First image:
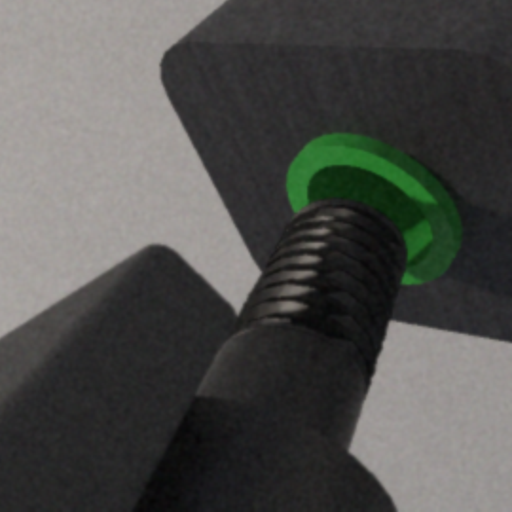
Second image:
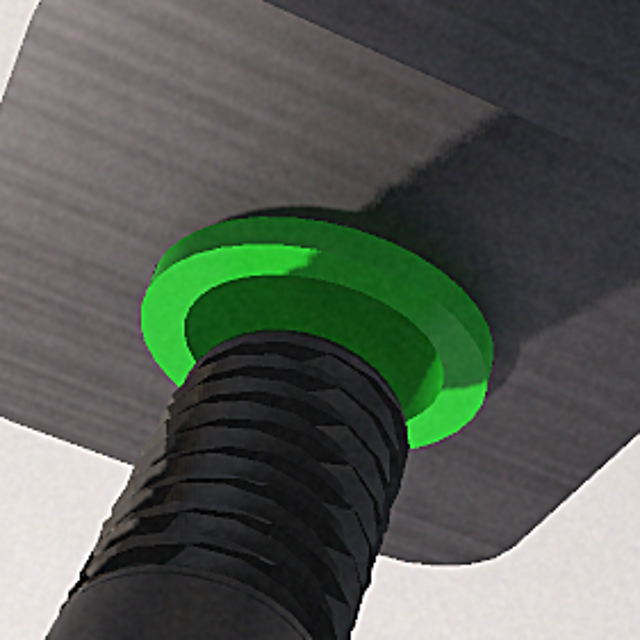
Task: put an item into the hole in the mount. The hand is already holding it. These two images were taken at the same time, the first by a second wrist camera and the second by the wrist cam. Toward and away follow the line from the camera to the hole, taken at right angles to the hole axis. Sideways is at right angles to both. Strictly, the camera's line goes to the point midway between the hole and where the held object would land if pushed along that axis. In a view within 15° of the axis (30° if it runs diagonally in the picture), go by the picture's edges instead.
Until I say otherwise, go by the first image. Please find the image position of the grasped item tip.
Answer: (347, 246)
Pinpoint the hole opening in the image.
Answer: (368, 218)
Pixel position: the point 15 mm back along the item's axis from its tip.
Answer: (295, 370)
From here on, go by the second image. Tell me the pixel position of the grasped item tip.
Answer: (295, 421)
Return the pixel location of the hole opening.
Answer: (313, 356)
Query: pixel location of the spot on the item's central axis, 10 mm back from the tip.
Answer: (235, 565)
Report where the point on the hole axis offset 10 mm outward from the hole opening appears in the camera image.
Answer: (259, 533)
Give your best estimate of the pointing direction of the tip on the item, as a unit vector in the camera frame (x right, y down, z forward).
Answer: [0.09, -0.44, 0.89]
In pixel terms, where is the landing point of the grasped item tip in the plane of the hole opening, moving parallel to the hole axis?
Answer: (314, 359)
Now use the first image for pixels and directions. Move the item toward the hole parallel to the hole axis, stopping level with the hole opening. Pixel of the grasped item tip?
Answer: (366, 218)
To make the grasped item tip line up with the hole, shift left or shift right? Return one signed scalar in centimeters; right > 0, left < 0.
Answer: 0.0
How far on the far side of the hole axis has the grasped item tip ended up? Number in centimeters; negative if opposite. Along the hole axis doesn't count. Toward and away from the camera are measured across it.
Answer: 0.0
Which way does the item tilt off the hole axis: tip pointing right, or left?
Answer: Left
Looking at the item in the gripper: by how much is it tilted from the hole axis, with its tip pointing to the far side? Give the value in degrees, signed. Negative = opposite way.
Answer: +16.9
